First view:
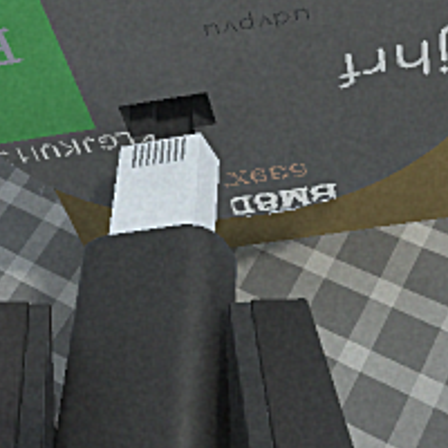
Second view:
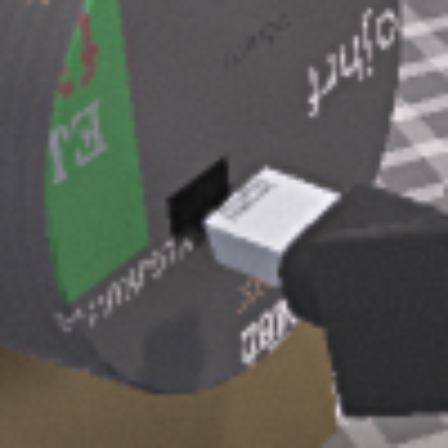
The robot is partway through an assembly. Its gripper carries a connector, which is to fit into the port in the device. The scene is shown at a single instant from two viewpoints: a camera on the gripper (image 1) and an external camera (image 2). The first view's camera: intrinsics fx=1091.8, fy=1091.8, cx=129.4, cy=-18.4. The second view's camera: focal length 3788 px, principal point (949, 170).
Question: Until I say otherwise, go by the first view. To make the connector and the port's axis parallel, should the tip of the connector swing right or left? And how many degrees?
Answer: 7° left
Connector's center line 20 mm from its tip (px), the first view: (156, 289)
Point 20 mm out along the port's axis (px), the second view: (331, 238)
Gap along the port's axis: 6.1 mm
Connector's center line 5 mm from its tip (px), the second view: (269, 225)
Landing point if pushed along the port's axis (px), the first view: (168, 116)
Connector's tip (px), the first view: (170, 152)
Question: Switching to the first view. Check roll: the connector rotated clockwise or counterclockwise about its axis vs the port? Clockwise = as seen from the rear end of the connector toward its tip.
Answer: Counterclockwise
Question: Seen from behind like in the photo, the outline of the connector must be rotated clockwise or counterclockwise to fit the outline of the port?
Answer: clockwise
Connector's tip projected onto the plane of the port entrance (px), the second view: (200, 203)
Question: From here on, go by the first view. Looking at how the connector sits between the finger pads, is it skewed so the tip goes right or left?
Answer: Right
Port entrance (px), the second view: (199, 202)
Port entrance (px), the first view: (167, 115)
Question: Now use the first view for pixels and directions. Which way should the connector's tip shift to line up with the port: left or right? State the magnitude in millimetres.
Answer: 0.0 mm
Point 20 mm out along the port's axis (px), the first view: (174, 242)
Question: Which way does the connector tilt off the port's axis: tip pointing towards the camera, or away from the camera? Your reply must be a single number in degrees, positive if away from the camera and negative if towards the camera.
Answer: -1
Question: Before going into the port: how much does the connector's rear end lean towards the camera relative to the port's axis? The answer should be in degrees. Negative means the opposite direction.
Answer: -1
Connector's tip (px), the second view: (239, 214)
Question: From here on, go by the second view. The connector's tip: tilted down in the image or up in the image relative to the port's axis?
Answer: Up
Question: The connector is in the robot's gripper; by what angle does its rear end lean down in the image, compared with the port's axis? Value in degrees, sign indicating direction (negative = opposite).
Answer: 4
